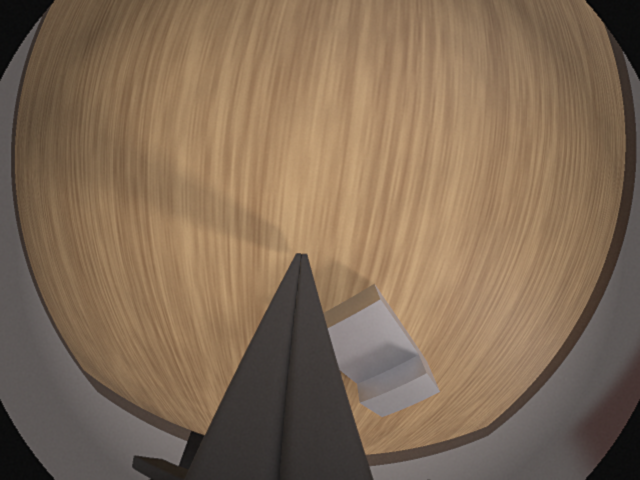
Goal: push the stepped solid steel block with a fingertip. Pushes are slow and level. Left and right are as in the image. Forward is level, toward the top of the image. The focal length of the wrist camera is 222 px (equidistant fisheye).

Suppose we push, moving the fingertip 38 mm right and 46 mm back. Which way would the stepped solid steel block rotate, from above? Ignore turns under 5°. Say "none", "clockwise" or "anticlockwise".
none

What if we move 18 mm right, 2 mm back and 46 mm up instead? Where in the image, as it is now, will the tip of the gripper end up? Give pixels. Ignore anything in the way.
(341, 317)

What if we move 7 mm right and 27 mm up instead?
(312, 285)
